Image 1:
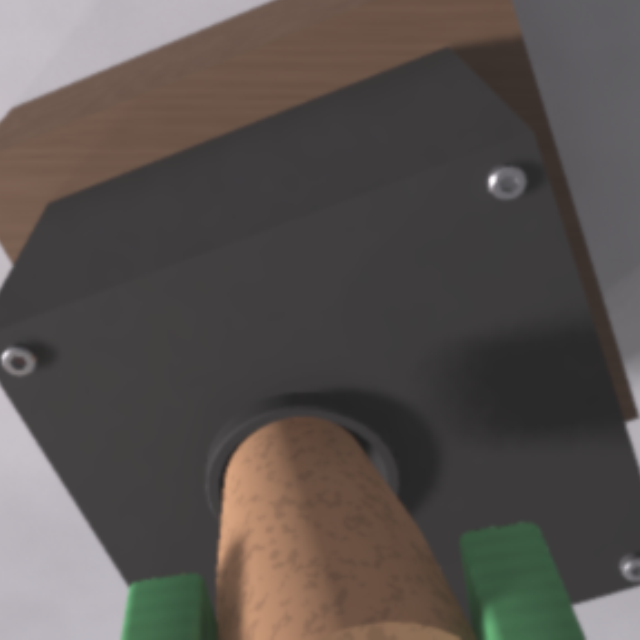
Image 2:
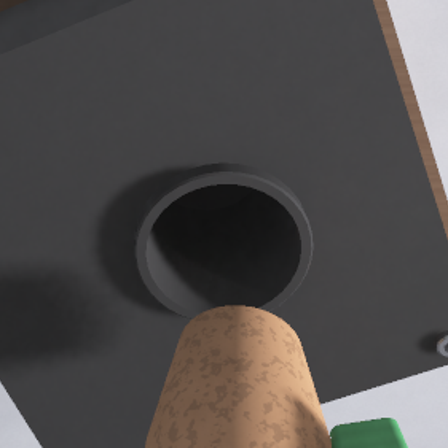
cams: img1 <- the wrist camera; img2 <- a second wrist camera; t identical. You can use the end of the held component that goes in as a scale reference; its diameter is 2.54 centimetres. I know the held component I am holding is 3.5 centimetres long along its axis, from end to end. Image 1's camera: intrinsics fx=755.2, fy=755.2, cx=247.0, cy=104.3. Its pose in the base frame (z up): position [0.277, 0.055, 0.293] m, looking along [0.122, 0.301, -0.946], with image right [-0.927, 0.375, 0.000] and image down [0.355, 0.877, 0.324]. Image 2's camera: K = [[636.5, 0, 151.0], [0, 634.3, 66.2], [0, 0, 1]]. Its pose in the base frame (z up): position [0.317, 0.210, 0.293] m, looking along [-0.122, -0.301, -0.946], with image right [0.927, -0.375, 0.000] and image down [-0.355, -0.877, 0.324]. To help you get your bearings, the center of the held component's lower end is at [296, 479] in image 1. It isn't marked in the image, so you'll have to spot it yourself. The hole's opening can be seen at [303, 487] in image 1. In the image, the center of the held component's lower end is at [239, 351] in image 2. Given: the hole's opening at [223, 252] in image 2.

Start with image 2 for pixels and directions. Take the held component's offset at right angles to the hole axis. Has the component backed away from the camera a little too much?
Yes
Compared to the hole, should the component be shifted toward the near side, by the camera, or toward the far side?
Toward the near side, 11.8 mm.
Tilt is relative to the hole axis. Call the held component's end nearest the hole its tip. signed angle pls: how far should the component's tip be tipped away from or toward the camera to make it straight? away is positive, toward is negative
+4°
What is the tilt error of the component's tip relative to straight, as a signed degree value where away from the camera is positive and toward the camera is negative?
-4°
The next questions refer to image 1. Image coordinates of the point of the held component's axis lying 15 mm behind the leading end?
[320, 568]
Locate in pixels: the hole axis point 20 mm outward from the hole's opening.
[313, 610]
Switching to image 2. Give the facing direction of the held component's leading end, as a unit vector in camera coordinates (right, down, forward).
[0.13, -0.41, 0.90]
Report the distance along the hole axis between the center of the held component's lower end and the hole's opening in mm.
10.0 mm
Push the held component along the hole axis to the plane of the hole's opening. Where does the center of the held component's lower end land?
[232, 309]
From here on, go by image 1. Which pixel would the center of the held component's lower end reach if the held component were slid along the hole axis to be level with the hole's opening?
[292, 426]
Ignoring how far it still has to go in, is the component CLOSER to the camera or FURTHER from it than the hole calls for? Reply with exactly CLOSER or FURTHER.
CLOSER
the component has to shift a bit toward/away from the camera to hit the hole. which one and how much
away, 11.8 mm
